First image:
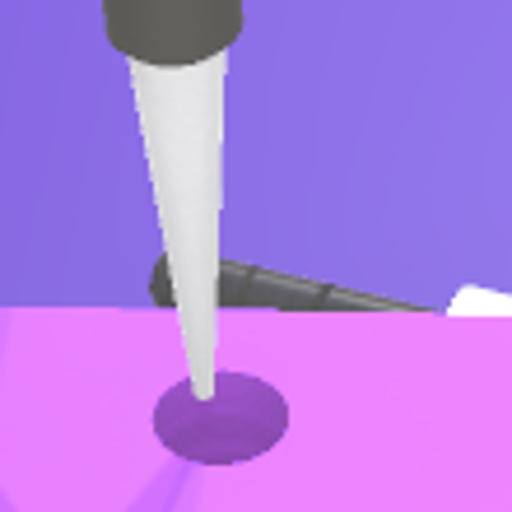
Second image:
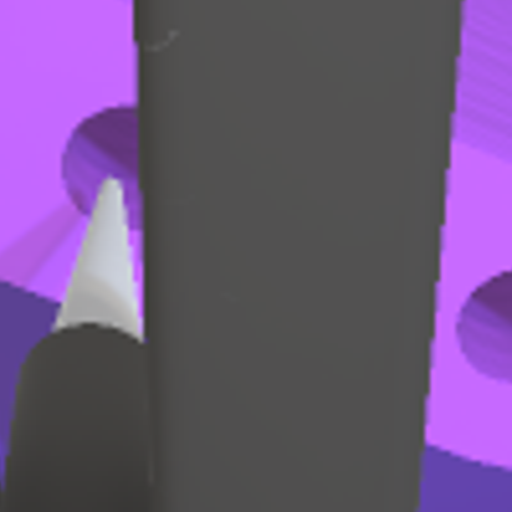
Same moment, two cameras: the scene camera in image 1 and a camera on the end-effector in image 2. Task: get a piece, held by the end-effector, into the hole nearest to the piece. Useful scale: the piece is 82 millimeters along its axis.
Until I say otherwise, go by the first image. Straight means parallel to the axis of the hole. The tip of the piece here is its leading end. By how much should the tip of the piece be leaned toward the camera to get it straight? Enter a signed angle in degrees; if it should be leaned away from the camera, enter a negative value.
-4.0°
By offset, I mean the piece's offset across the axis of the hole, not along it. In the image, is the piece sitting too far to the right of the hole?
No
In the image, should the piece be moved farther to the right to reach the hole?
Yes
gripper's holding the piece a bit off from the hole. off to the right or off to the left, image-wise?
to the left
